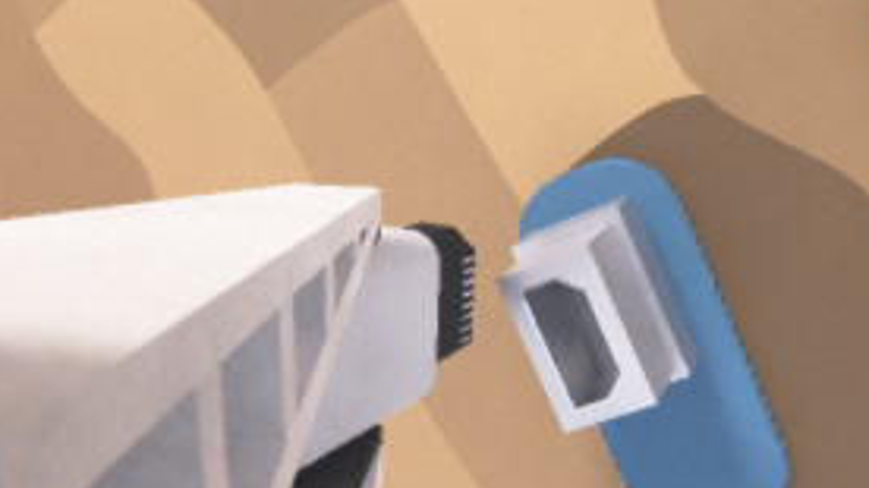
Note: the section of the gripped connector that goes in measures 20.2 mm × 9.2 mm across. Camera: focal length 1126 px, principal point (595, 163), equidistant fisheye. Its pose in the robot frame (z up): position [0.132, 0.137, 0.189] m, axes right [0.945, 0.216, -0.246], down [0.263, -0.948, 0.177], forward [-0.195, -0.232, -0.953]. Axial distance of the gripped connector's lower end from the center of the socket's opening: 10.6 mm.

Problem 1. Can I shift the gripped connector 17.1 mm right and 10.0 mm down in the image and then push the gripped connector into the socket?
No. Swing the gripped connector's back end 5° right and 4° down in the image, pivoting on its tip. Twist it 27° counterclockwise, as seen from its back end. Then make that move, and guide it straight in.
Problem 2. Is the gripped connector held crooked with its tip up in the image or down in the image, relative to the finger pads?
down
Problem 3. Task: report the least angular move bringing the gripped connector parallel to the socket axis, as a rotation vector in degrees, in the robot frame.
[3, 6, 0]
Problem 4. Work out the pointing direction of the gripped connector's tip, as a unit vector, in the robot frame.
[0.10, -0.05, -0.99]
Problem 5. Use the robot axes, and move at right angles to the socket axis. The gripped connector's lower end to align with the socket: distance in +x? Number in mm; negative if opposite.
19.0
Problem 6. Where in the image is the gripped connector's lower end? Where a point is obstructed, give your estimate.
(446, 291)
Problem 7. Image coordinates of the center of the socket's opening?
(575, 342)
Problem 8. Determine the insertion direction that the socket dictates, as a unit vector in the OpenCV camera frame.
[0.25, -0.18, 0.95]
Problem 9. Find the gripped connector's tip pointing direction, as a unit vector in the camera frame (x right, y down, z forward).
[0.33, -0.10, 0.94]
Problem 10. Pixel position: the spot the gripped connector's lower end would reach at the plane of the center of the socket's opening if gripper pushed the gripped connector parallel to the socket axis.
(471, 272)
